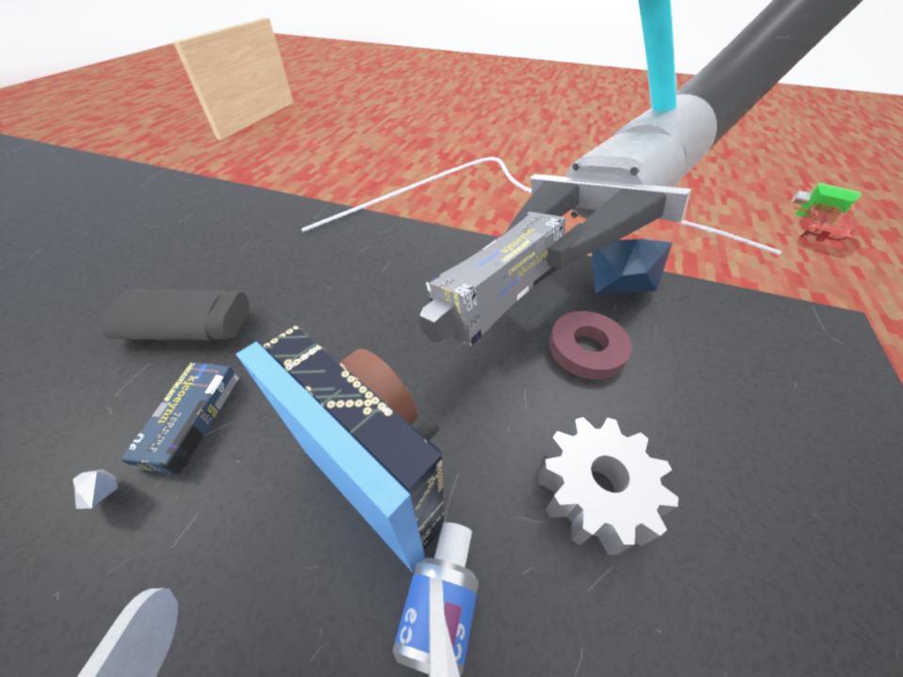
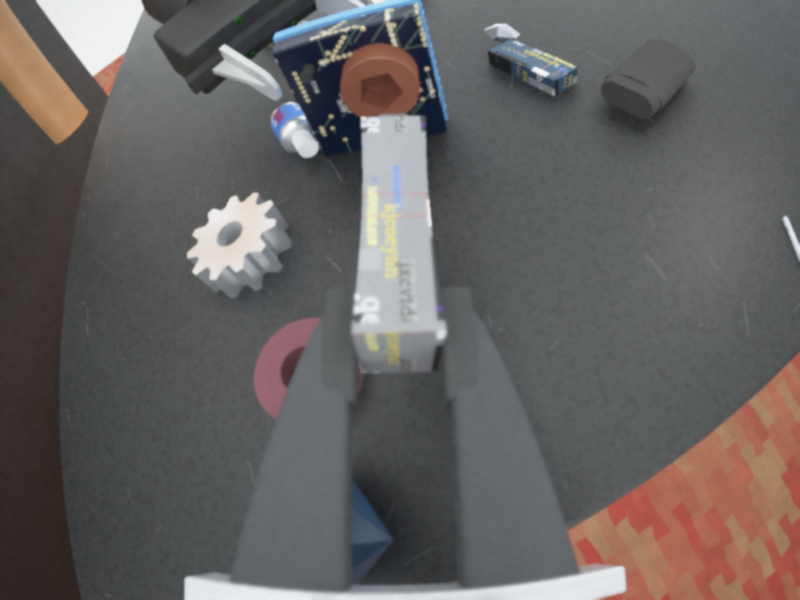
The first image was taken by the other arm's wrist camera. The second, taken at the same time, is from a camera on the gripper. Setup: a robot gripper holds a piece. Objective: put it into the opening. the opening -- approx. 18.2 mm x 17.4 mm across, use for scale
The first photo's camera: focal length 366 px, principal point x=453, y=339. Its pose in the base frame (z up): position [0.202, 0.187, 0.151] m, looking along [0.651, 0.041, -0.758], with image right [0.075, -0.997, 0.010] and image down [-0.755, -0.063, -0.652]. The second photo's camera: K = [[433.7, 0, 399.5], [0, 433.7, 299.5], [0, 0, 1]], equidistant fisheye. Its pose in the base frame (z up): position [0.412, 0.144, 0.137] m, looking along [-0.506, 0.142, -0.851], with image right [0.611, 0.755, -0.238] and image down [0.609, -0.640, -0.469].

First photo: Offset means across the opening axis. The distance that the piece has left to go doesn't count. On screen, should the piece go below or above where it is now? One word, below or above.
below
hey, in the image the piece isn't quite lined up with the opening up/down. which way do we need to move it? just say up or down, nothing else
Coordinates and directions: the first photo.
down
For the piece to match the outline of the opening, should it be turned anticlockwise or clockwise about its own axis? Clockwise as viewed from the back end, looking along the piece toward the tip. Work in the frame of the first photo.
anticlockwise
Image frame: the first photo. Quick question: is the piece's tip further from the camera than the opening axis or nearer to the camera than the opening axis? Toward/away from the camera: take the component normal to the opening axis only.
further
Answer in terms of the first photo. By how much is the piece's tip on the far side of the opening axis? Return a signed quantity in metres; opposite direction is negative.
0.001
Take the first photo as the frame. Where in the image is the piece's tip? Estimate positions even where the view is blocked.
x=429, y=329
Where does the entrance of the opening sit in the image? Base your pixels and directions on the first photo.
x=386, y=385
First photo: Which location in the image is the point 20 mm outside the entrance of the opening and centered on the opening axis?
x=425, y=352
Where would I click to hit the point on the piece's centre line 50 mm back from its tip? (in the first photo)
x=505, y=271
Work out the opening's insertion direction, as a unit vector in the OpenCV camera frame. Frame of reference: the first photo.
[-0.67, 0.56, -0.49]
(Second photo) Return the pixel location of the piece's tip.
x=393, y=125
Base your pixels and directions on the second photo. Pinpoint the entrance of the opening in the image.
x=379, y=91
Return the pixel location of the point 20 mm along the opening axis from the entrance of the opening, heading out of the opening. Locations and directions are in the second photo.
x=379, y=119
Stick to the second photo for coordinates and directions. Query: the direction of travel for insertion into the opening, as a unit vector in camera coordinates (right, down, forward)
[-0.02, -0.87, 0.49]
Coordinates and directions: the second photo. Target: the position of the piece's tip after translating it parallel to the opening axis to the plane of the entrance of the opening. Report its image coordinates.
x=392, y=84
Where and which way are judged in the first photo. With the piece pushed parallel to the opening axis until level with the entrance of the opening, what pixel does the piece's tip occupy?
x=374, y=373
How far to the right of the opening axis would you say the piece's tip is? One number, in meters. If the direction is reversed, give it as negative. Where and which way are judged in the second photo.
0.005
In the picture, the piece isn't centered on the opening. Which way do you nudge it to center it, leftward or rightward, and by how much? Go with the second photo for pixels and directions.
Leftward, 5 mm
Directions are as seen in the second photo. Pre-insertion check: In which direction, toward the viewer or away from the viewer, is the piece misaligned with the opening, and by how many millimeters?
Toward the viewer, 3 mm
